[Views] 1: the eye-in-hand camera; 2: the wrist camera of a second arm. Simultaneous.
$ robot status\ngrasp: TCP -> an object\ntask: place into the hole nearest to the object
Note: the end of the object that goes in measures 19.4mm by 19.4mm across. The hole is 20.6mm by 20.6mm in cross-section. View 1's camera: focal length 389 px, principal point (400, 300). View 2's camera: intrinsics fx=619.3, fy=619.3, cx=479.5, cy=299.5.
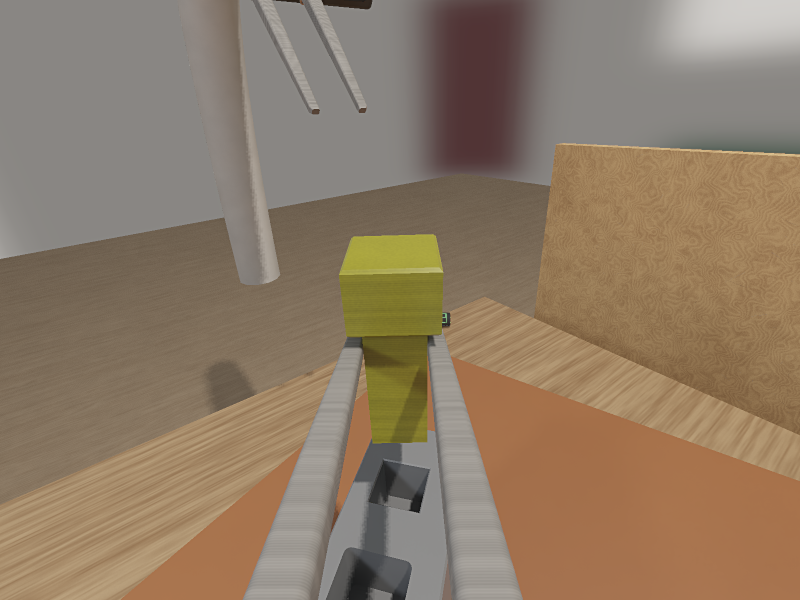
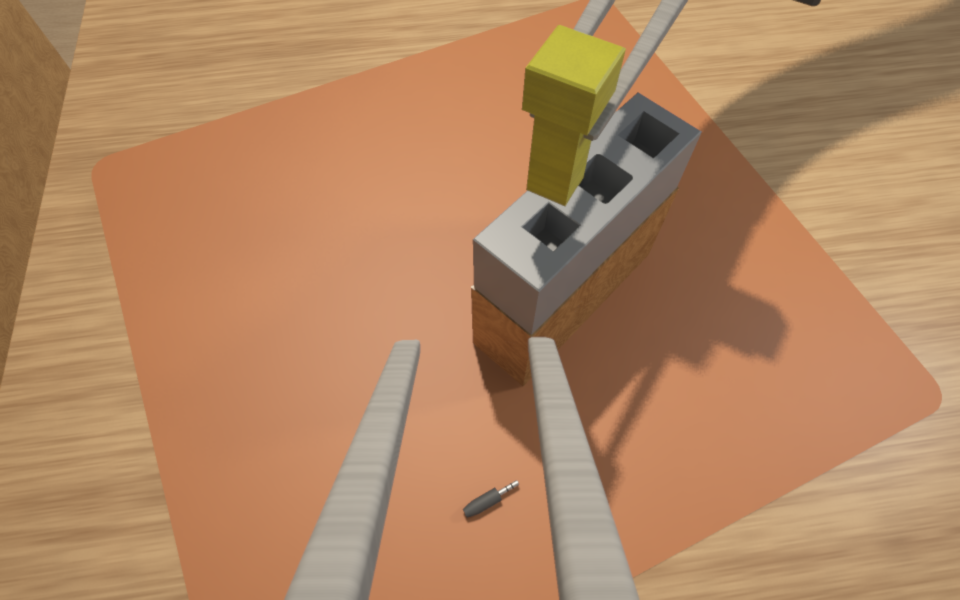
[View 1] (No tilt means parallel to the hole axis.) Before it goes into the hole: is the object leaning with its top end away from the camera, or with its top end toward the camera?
toward
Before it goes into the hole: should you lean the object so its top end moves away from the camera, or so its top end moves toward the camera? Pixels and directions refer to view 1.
away
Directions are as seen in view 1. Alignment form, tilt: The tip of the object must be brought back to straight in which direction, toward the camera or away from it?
The tip must be brought back 2.5° toward the camera.
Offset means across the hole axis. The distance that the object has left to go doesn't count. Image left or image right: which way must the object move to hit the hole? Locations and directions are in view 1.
Image left
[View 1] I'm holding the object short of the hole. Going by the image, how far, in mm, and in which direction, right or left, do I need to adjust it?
1.5 mm, left
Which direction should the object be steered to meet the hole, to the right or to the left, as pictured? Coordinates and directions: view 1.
It should be steered to the left.
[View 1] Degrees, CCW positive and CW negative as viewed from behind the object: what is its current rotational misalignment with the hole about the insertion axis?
14.3°
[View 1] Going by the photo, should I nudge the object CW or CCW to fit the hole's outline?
Nudge it 14.3° CW.
